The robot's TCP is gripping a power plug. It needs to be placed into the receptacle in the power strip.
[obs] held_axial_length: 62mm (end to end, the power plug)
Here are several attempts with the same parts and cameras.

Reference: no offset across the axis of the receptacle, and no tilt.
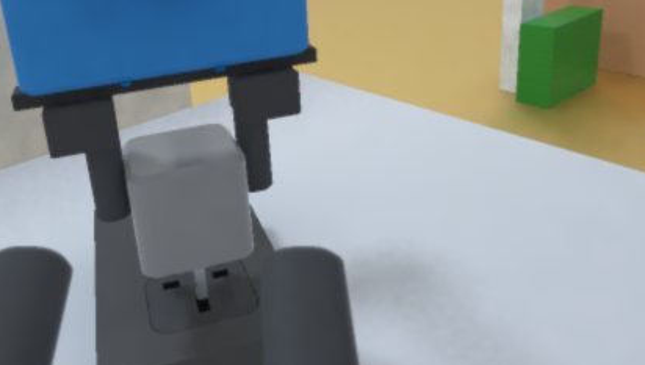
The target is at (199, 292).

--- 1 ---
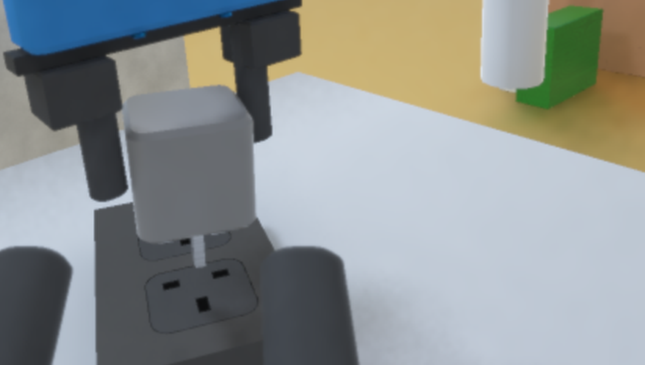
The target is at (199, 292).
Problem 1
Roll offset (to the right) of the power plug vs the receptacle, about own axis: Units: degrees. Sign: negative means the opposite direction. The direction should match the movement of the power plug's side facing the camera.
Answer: 0
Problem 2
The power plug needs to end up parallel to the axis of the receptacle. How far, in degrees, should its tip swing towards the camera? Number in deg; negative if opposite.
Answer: 2
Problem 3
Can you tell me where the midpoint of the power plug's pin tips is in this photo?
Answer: (195, 250)
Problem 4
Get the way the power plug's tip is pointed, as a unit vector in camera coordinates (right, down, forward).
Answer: [0.05, 0.94, 0.33]

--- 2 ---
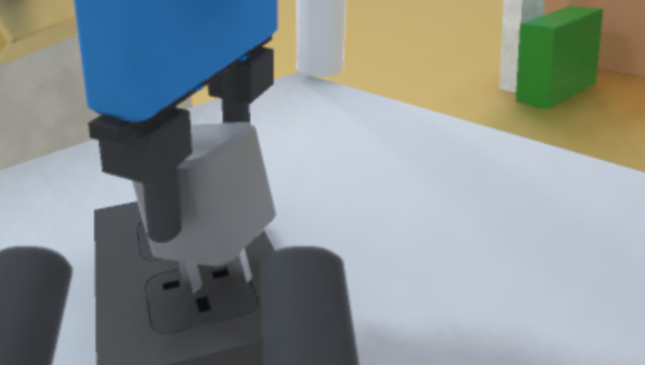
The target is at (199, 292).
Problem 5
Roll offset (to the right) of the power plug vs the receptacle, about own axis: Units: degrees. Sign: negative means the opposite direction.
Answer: 44
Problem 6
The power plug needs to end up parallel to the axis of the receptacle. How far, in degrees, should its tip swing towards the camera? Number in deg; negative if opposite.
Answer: -8
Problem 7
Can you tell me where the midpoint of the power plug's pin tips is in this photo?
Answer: (227, 277)
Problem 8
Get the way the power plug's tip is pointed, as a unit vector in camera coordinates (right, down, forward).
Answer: [0.23, 0.96, 0.18]

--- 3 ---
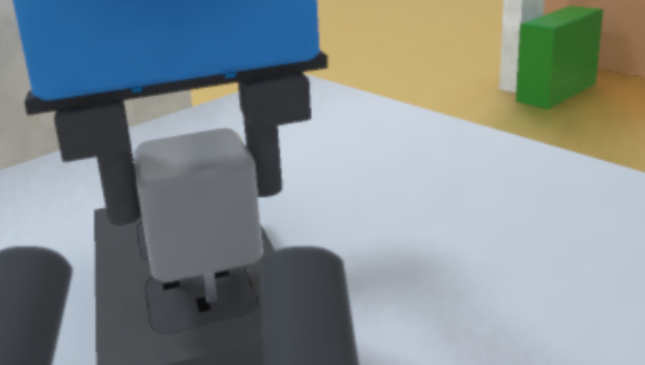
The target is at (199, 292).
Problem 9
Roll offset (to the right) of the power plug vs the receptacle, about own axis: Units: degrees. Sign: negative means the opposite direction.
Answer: -2
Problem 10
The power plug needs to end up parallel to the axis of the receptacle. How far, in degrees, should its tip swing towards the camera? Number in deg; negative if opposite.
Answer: 0
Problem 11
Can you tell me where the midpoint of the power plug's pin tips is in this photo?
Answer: (208, 285)
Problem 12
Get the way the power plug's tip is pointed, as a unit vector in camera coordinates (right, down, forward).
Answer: [0.09, 0.95, 0.30]

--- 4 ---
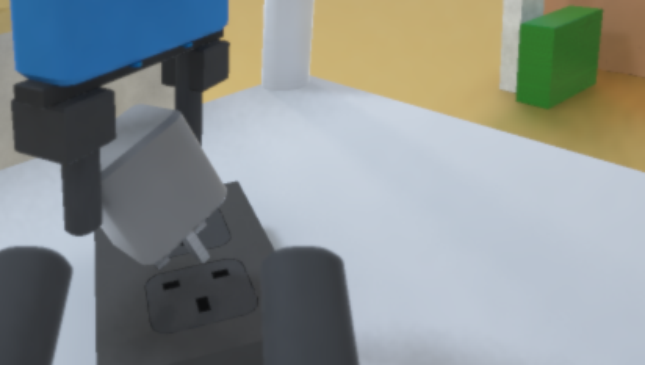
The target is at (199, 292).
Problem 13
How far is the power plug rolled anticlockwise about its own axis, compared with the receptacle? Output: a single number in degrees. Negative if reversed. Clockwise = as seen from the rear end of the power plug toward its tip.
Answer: 24
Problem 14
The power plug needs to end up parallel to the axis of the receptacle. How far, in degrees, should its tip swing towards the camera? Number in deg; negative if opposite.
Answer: 1
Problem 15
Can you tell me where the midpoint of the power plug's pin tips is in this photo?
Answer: (192, 252)
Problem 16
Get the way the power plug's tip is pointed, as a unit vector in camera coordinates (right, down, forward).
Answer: [0.45, 0.82, 0.34]

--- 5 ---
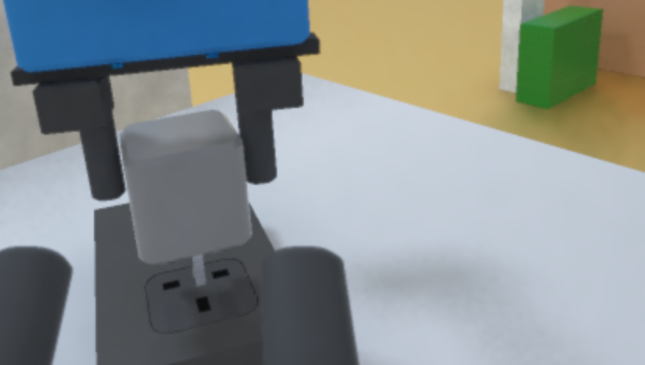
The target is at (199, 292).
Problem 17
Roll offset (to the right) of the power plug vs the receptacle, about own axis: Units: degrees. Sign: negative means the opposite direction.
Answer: 0
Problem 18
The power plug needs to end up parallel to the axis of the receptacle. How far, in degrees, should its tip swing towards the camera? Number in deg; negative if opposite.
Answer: 0
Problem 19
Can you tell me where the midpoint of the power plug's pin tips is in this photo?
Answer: (196, 269)
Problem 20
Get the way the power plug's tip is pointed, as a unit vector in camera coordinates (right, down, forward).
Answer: [0.10, 0.95, 0.30]

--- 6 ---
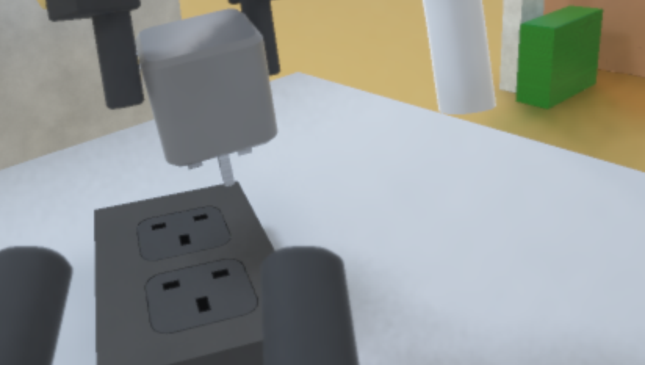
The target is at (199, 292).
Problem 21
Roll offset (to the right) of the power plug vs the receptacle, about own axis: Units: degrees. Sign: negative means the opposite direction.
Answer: -1
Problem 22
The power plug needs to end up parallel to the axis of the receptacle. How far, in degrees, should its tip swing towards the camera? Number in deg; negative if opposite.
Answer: 7
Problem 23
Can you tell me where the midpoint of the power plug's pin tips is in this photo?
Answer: (224, 170)
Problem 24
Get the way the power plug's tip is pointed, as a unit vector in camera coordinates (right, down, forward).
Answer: [0.17, 0.89, 0.42]

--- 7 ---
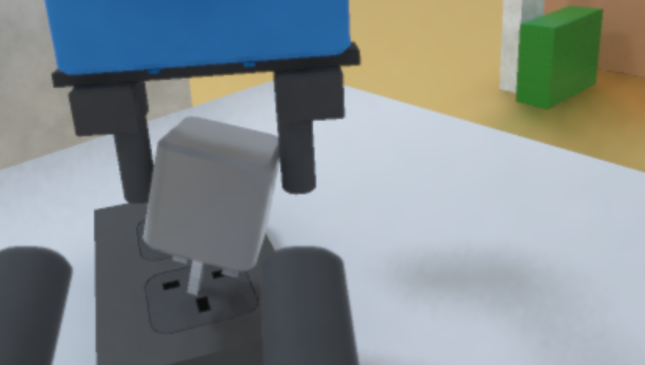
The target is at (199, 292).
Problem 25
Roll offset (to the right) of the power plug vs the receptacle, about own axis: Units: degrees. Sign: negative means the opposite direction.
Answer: -25
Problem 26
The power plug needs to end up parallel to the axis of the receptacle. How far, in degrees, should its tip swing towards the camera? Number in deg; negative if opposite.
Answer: -2
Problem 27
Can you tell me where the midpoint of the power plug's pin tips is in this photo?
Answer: (199, 279)
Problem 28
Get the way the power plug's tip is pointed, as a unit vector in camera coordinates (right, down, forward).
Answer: [-0.17, 0.96, 0.23]
